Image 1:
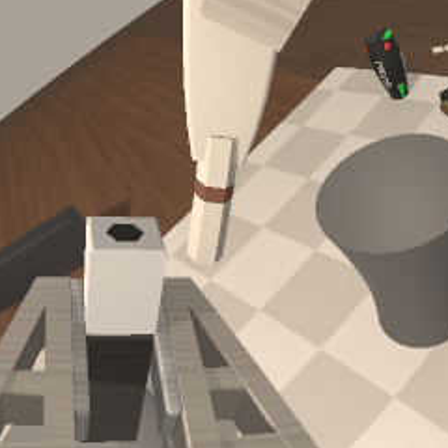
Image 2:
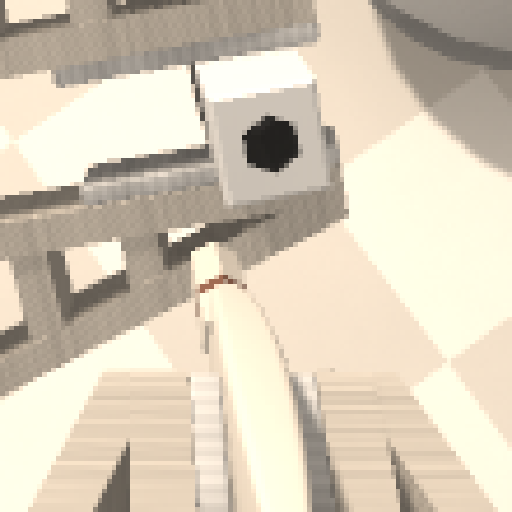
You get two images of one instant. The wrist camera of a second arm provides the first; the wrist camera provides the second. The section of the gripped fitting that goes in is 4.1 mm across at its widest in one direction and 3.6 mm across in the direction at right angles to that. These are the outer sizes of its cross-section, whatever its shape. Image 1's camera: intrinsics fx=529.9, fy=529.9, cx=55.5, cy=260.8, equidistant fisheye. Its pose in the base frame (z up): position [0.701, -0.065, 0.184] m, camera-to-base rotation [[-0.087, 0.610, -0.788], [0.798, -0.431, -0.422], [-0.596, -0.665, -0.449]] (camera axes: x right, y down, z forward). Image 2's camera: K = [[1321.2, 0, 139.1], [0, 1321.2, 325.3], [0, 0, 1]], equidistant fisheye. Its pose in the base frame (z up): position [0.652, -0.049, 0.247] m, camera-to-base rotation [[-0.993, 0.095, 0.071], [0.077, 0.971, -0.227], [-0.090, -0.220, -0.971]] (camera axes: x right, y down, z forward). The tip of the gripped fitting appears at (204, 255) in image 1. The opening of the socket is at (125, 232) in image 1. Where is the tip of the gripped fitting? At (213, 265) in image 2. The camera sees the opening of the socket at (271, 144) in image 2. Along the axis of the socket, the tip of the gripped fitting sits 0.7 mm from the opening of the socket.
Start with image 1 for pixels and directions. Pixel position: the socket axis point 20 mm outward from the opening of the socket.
(136, 70)

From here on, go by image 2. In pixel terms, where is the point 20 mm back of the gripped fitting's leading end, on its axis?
(237, 368)

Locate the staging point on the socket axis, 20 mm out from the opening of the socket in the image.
(310, 231)

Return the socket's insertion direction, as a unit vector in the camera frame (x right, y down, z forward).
[-0.03, -0.40, 0.92]

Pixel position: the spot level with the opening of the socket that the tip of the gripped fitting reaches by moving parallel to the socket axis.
(212, 261)

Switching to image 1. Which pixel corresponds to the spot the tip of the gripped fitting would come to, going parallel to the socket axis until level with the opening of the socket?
(203, 261)

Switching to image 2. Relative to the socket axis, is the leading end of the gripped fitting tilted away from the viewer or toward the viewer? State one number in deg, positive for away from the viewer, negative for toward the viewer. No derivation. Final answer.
1

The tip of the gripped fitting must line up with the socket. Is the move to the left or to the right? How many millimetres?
7.1 mm right

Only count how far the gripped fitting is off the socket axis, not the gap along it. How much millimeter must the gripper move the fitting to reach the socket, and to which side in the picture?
7.1 mm to the right

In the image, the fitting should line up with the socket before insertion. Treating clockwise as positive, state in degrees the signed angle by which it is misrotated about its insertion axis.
+13°

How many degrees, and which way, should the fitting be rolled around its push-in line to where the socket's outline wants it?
13° counterclockwise.

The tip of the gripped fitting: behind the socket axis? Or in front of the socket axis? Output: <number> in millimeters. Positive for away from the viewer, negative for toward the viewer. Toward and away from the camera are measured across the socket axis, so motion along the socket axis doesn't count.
7.6

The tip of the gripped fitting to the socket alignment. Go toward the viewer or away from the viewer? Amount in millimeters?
7.6 mm toward
